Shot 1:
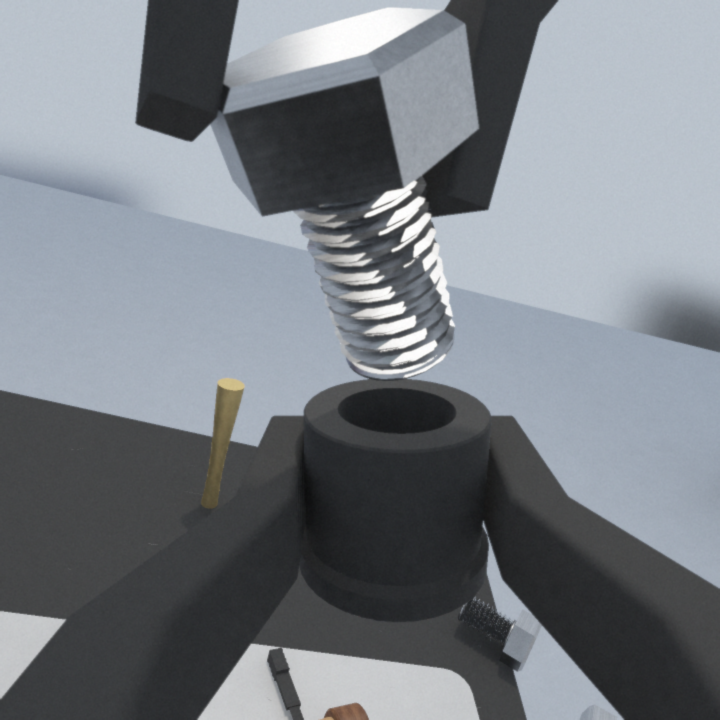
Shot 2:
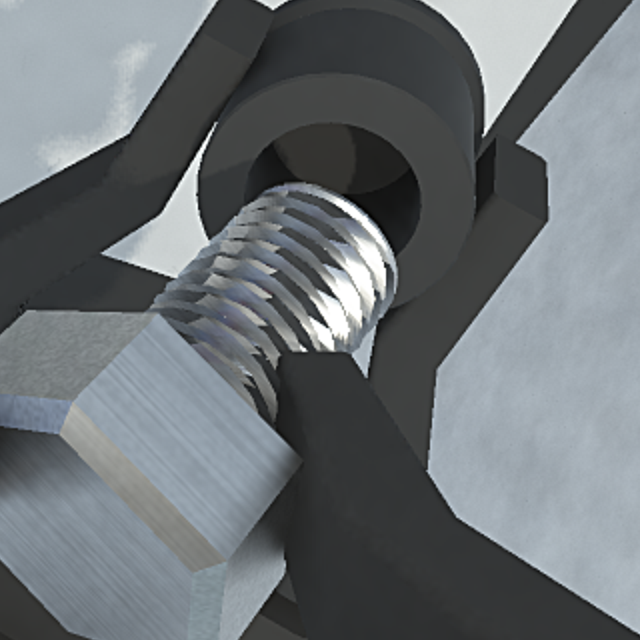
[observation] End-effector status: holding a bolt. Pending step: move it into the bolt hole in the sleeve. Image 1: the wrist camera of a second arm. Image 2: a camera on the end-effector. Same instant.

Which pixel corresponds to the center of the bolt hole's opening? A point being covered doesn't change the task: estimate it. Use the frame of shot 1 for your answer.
[396, 408]
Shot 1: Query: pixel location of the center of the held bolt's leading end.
[399, 346]
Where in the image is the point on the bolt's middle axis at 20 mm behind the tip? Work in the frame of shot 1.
[372, 245]
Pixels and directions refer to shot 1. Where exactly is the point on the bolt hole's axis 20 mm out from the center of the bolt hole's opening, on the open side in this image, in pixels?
[400, 299]
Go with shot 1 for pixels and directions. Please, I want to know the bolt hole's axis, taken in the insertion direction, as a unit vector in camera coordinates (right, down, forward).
[-0.01, 0.95, 0.31]
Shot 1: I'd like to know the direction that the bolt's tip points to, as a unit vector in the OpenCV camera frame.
[0.25, 0.77, 0.59]
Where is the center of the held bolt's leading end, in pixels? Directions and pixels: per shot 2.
[321, 251]
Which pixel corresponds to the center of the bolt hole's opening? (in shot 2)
[330, 202]
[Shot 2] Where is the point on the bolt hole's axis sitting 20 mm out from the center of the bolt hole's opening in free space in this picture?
[314, 284]
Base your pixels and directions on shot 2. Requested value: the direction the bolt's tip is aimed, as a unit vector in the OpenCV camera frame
[0.62, -0.53, 0.57]
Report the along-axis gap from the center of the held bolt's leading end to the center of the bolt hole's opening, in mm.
11.8
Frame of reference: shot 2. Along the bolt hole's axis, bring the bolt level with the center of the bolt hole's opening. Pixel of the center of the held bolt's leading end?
[330, 205]
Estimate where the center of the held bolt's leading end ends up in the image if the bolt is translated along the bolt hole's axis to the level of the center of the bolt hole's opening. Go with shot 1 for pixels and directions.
[397, 409]
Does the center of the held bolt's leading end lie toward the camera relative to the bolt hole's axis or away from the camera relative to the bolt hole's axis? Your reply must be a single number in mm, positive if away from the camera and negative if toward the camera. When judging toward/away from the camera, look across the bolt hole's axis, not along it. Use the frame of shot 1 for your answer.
-0.3
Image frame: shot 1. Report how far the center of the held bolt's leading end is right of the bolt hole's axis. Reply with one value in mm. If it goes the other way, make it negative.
0.2
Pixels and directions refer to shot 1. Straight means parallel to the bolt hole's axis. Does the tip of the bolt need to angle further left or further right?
Further left
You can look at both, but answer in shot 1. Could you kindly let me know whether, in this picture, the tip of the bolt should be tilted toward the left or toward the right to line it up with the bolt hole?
The tip should be tilted toward the left.
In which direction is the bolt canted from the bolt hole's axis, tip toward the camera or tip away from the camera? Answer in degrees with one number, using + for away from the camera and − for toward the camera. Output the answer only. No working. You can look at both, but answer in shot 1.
21
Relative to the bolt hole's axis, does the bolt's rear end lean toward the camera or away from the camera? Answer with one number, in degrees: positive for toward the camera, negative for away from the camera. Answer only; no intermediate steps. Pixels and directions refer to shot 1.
21
